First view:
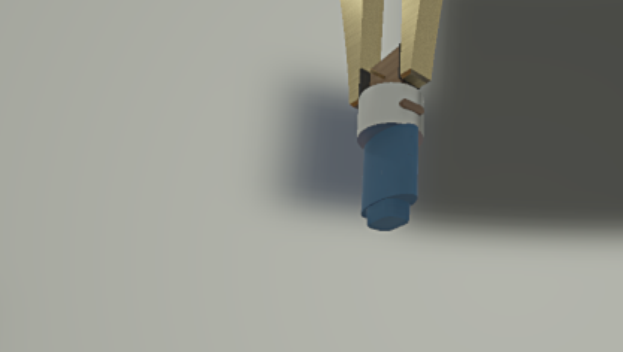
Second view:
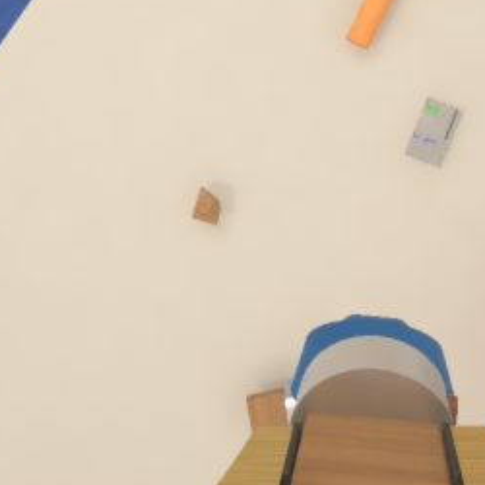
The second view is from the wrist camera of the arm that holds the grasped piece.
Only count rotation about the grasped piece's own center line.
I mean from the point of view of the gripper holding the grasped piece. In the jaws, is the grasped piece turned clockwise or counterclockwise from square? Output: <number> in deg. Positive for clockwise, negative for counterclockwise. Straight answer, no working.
5.6
